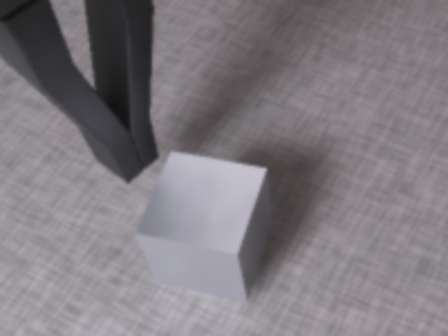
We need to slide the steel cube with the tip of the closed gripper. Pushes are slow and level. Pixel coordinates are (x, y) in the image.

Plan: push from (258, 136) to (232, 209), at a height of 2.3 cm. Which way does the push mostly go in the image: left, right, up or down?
down

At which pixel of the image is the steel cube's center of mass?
(209, 227)

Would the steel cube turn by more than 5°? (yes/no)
yes
